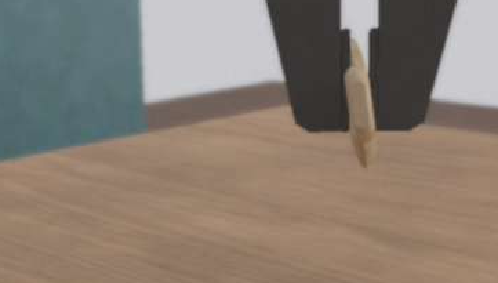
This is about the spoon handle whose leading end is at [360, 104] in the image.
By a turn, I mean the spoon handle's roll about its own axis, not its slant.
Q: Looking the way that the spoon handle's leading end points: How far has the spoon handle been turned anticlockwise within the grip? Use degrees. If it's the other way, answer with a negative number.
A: -8

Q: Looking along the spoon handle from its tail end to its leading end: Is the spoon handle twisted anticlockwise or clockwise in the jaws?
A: Clockwise

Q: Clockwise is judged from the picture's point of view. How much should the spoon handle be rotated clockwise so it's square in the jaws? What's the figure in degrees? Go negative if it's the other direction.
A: 8

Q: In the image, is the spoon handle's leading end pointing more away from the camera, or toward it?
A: Toward
